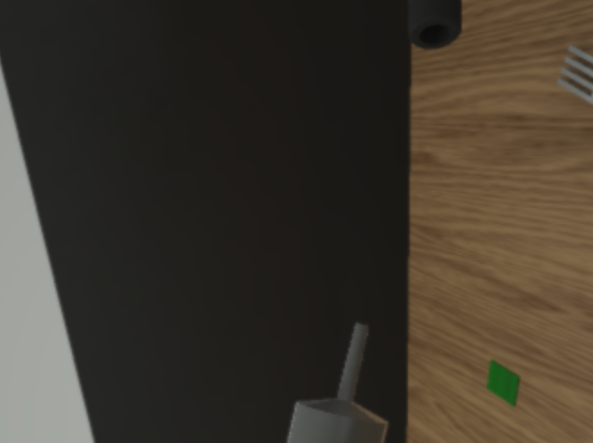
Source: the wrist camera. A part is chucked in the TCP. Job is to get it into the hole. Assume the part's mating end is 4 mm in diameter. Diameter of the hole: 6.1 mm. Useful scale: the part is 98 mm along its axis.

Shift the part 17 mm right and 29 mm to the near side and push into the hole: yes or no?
No. Swing the part's back end 14° right and 5° to the near side, pivoting on its tip. Then make that move, and slide it straight in.

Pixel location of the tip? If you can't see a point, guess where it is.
(362, 324)

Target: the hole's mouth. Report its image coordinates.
(435, 34)

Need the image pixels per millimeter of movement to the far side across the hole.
3.3

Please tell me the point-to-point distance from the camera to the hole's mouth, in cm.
14.5 cm

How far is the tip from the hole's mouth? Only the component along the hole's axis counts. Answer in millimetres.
52 mm

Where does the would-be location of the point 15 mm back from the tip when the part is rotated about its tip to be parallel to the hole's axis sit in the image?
(363, 385)

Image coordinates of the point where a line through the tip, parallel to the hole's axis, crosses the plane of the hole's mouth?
(359, 115)
